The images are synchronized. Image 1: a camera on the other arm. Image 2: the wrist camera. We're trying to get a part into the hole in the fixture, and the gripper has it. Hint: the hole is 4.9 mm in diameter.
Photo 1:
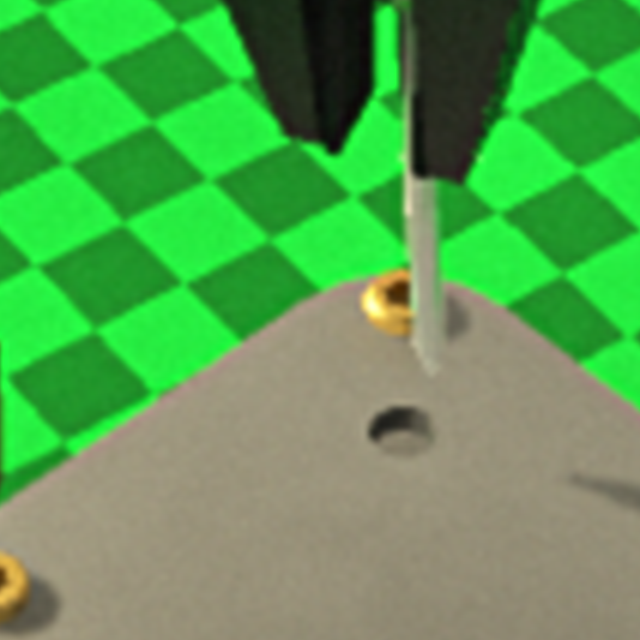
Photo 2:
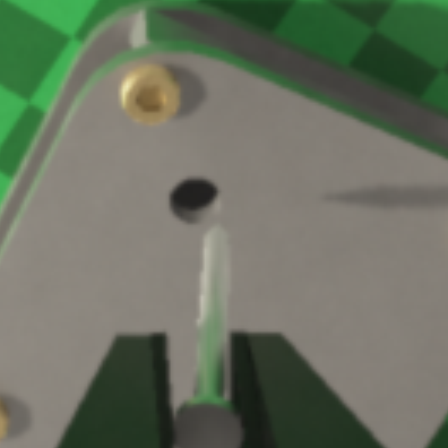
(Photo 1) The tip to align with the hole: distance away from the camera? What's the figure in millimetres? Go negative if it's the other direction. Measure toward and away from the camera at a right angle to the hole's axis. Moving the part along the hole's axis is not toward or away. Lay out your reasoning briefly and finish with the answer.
Photo 1: tip at (431, 377), hole at (403, 431)
Photo 2: tip at (218, 225), hole at (195, 201)
Let g be the gap along the axis, d the offset away from photo 1's camera, and s the offset to the right in photo 1
s ≈ 1.8 mm
In photo 1 it looks 3.9 mm out along the axis: 0.65 g + 0.76 d = 3.9
In photo 2 it looks 2.4 mm out along the axis: 0.46 g - 0.87 d - 0.18 s = 2.4
Solving: g = 6.0 mm, d = 0.0 mm
=> 0.0
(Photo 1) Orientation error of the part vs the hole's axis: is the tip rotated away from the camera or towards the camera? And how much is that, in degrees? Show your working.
If it were straight, the part would be seen about 41° from end-on
It's seen about 47° from end-on
Its back end leans 47 - 41 = 6° away from the camera, so its tip points towards the camera
=> 6 degrees towards
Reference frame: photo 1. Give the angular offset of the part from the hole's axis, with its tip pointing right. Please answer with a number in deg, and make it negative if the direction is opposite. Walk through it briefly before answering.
Tip at (431, 377)
10 mm back along its center line: (425, 269)
If it were straight, that would be at (435, 279)
The difference has a component of 10.0 px left
At about 14.89 px/mm, that's 10.0 / 14.89 = 0.7 mm
Its back end leans asin(0.7 / 10) = 4° that way, so its tip points right
=> 4
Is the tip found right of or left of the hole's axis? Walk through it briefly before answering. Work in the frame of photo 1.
Tip at (431, 377), hole at (403, 431)
Gap along the axis ≈ 6.0 mm
Pushed straight in, it lands at (429, 432)
Its miss has a component of 26.0 px right
Scale that way ≈ 14.12 px/mm
Offset = 26.0 / 14.12 = 1.8 mm
=> right
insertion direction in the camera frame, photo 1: [-0.05, 0.64, 0.77]
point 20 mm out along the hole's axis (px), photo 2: (209, 315)
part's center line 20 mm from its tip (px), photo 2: (212, 332)
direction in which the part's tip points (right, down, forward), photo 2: [0.10, -0.28, 0.96]
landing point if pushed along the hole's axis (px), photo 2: (213, 194)
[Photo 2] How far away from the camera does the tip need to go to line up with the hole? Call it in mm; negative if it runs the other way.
0.4
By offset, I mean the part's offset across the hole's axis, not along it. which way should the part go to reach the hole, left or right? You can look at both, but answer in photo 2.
left
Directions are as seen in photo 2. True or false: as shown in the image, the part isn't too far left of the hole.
True
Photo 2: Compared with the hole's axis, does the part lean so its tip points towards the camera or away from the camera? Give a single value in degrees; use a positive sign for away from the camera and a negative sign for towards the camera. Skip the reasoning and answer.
5
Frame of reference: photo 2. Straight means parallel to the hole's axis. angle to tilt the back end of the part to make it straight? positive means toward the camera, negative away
-5°
